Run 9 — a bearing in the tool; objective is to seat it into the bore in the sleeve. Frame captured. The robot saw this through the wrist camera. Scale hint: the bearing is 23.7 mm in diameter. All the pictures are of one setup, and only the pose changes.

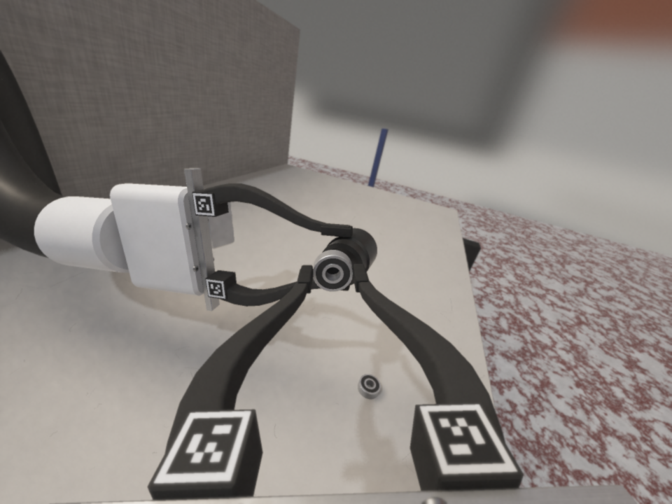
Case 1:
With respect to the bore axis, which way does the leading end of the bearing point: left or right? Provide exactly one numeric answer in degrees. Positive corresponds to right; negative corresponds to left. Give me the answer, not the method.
-21.8
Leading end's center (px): (332, 267)
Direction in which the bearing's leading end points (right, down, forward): [-0.02, -0.37, 0.93]

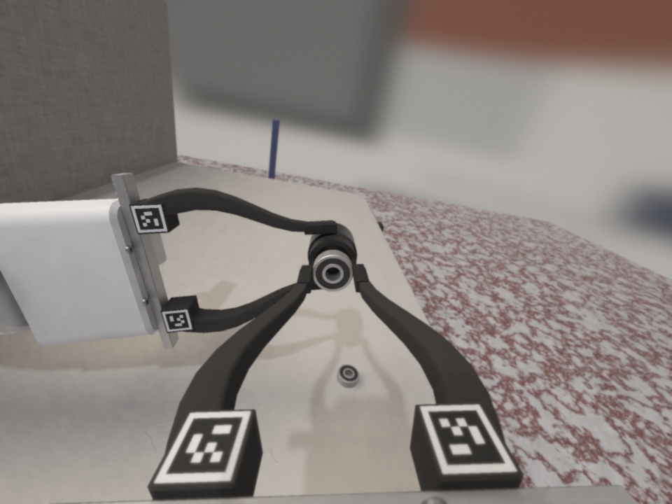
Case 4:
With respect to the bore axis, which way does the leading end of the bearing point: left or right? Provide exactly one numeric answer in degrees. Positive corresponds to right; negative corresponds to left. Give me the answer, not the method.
-0.2
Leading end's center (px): (332, 267)
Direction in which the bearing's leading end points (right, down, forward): [-0.02, -0.37, 0.93]

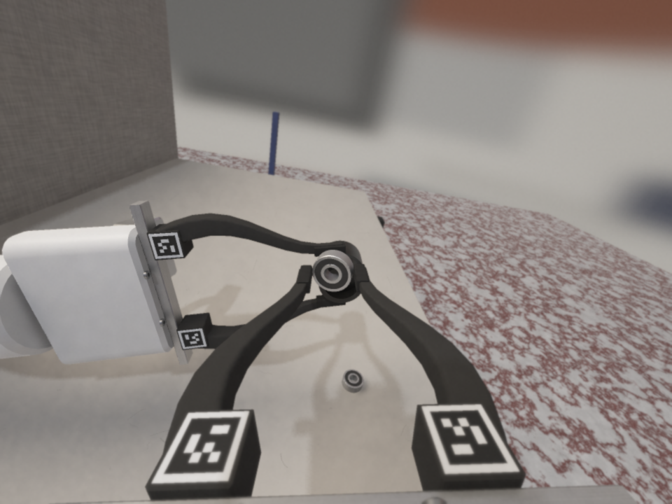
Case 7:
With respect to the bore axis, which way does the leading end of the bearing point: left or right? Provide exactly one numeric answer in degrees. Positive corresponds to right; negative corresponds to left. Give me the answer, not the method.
13.8
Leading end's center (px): (334, 267)
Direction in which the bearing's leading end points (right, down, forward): [0.22, -0.40, 0.89]

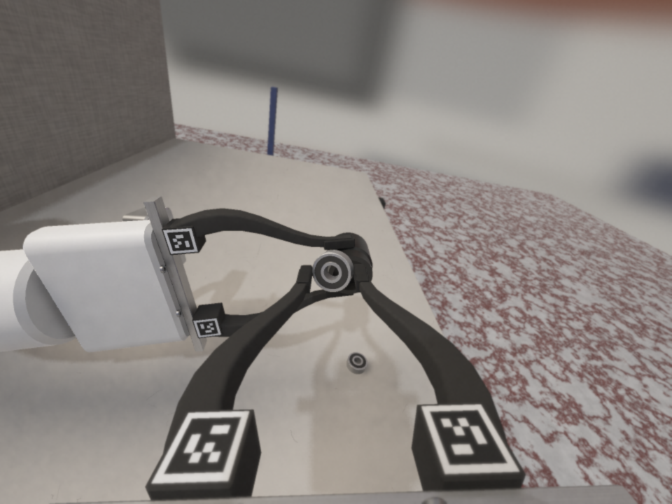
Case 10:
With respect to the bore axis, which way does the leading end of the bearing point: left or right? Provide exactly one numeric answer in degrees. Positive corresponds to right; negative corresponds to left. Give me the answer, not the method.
12.4
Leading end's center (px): (334, 269)
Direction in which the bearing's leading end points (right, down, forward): [0.22, -0.20, 0.96]

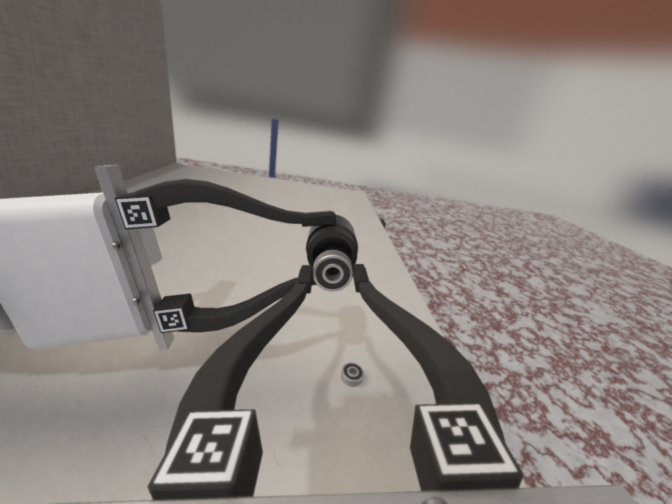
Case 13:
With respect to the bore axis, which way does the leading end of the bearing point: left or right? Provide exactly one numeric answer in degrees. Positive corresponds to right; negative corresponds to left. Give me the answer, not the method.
0.0
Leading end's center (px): (332, 267)
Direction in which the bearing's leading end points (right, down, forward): [-0.02, -0.37, 0.93]

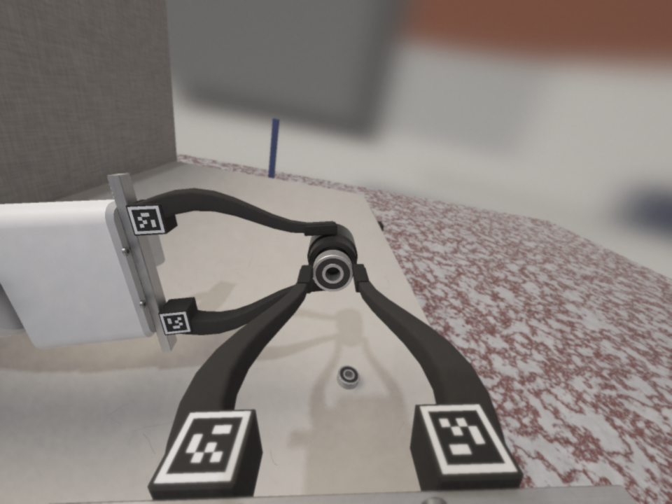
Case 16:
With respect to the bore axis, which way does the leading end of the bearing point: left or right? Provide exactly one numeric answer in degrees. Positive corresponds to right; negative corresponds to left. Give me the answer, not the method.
0.0
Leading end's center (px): (332, 267)
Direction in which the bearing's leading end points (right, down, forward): [-0.02, -0.37, 0.93]

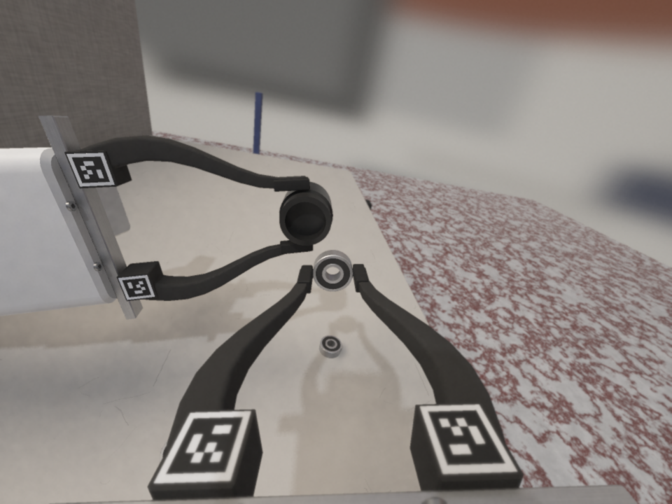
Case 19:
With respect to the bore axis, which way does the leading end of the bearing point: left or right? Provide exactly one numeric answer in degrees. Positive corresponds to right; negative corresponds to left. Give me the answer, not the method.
2.3
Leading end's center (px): (332, 267)
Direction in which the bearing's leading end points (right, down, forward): [-0.02, -0.37, 0.93]

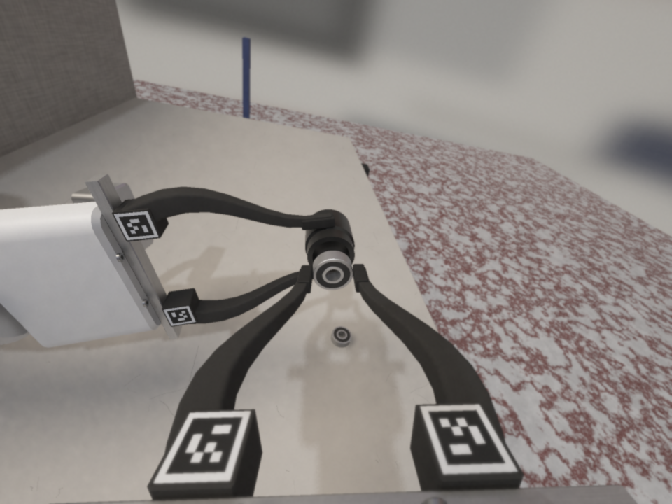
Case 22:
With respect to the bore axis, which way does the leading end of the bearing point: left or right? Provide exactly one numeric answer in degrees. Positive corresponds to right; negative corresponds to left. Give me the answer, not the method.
0.0
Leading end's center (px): (332, 266)
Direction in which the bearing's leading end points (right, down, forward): [-0.08, -0.56, 0.82]
